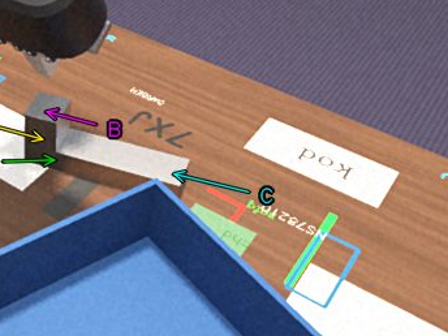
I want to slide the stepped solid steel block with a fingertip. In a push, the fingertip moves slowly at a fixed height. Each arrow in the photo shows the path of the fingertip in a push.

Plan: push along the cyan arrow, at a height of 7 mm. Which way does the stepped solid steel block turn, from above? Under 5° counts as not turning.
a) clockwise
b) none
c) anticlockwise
b

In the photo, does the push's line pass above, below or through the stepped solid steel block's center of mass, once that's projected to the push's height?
Through it

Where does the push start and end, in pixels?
From (248, 192) to (174, 174)
